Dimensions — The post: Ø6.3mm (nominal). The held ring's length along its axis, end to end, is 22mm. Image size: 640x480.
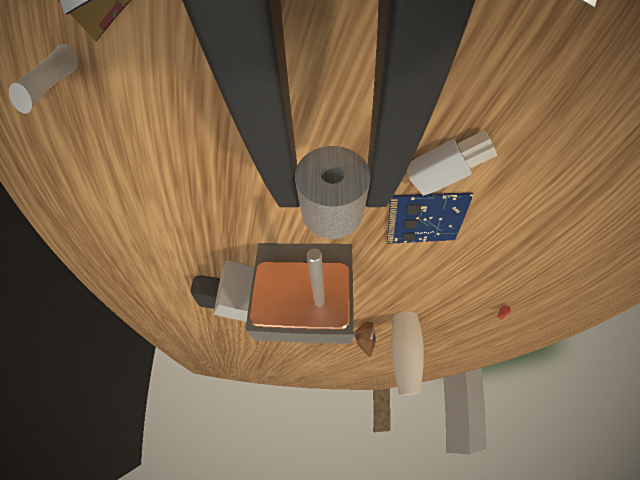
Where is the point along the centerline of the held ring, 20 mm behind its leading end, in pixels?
[332, 177]

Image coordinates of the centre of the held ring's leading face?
[332, 211]

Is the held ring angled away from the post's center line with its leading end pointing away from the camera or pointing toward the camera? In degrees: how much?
away, 9°

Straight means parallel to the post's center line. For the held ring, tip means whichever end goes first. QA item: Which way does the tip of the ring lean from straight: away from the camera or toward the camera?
The tip leans 9° away from the camera.

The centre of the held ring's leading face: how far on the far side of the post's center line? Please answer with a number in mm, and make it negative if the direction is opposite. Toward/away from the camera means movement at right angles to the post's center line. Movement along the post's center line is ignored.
2.1

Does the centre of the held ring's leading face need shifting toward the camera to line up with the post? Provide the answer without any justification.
yes

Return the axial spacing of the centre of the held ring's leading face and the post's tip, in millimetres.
25.7 mm

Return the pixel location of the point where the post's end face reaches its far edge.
[314, 249]

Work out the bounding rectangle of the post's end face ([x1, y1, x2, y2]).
[307, 249, 320, 260]

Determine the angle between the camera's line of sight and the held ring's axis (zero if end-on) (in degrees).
29°

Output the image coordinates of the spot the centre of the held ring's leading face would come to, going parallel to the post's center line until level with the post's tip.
[332, 249]

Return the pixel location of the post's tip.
[314, 254]
